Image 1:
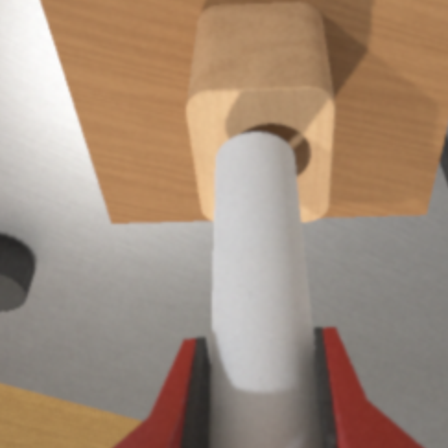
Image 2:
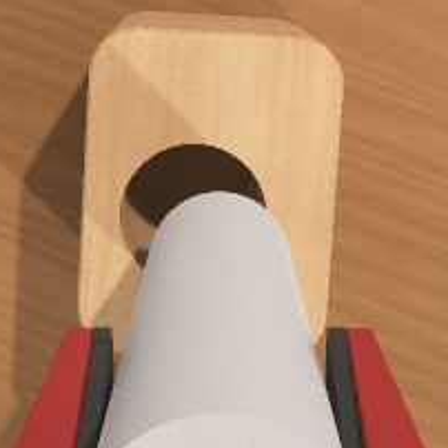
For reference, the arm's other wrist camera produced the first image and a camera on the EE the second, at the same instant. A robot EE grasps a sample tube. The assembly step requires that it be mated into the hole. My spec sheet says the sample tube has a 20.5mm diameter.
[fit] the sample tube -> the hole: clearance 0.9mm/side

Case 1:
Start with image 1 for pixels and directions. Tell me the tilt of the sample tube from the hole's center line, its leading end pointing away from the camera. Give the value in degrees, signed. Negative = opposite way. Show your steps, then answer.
Leading end at [255, 159]
50 mm back along its center line: [262, 329]
If it were straight, that would be at [254, 325]
The difference has a component of 4.1 px further from the camera
At about 2.68 px/mm, that's 4.1 / 2.68 = 1.5 mm
Its back end leans asin(1.5 / 50) = 2° that way, so its leading end points nearer to the camera
Answer: -2
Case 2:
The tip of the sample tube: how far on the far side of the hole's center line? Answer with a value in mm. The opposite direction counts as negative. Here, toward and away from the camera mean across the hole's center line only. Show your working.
Image 1: leading end at [255, 159], hole at [270, 155]
Image 2: leading end at [219, 260], hole at [193, 216]
Let g be the gap along the axis, d the offset away from image 1's camera, and s the offset to the right in image 1
s ≈ -4.2 mm
In image 1 it looks 1.0 mm out along the axis: 0.66 g + 0.75 d + 0.01 s = 1.0
In image 2 it looks 6.4 mm out along the axis: 0.22 g - 0.97 d - 0.11 s = 6.4
Solving: g = 6.8 mm, d = -4.6 mm
Answer: -4.6
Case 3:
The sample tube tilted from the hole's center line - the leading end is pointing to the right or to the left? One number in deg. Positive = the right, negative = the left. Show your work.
Leading end at [255, 159]
50 mm back along its center line: [262, 329]
If it were straight, that would be at [254, 325]
The difference has a component of 7.4 px to the right
At about 4.95 px/mm, that's 7.4 / 4.95 = 1.5 mm
Its back end leans asin(1.5 / 50) = 2° that way, so its leading end points to the left
Answer: -2
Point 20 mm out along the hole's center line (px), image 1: [272, 208]
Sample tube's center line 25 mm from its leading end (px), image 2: [219, 306]
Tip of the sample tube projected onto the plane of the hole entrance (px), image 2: [218, 248]
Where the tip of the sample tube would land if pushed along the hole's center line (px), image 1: [255, 142]
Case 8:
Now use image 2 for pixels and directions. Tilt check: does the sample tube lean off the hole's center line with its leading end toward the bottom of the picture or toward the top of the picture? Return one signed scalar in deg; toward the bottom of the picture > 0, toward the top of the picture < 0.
2
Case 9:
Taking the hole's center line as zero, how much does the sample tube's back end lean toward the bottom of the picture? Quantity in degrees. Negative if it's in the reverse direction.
-2
